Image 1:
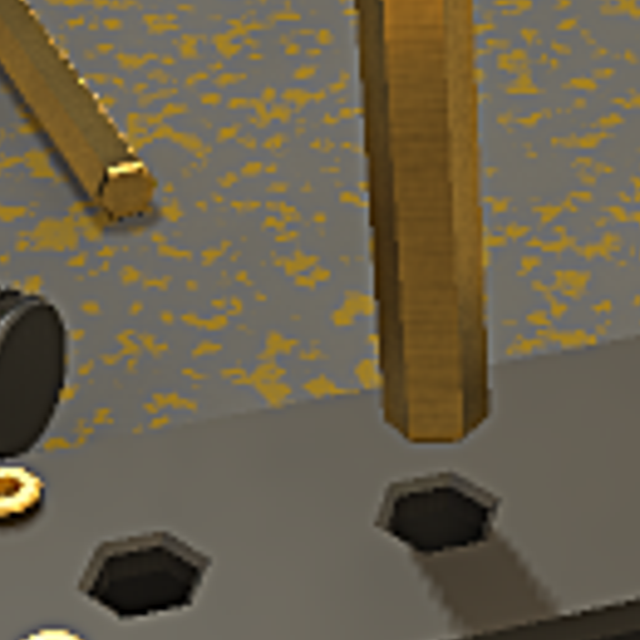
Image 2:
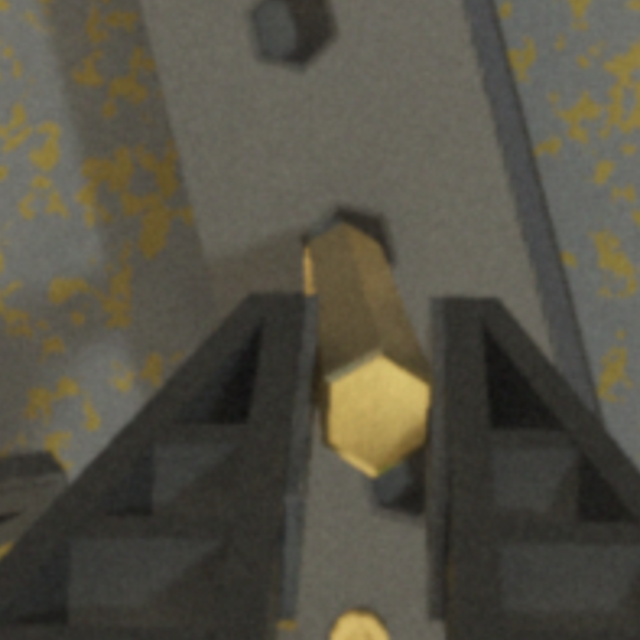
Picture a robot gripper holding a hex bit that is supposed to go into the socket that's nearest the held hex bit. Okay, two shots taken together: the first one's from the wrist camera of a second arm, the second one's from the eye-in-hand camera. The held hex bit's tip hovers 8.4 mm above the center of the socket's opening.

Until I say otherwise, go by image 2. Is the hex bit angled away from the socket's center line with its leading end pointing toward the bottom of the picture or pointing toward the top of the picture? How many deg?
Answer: down, 2°

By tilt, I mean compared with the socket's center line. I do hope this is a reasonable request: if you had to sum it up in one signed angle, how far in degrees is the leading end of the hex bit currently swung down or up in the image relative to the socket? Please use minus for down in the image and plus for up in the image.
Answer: -2°

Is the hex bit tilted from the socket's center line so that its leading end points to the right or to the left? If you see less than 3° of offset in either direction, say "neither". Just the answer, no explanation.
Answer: left

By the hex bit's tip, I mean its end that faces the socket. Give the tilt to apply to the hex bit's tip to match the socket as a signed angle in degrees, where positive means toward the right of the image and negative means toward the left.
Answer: +7°

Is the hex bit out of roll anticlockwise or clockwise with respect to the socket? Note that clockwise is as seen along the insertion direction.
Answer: clockwise

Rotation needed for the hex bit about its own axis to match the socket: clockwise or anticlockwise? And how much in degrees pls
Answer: anticlockwise, 17°

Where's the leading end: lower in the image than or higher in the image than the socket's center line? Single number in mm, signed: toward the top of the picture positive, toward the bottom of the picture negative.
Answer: 0.1
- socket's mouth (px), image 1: x=437, y=511
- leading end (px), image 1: x=436, y=422
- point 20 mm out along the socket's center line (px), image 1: x=437, y=290
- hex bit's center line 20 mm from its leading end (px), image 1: x=423, y=170
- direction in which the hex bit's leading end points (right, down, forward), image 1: [0.05, 0.86, 0.50]
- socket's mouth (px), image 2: x=349, y=250
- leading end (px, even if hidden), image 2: x=341, y=263
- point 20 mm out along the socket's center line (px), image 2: x=328, y=285
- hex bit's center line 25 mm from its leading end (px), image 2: x=351, y=300
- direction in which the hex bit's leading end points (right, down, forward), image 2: [-0.14, 0.09, 0.99]
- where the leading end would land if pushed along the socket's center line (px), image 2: x=350, y=249
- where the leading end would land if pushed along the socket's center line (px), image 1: x=437, y=511
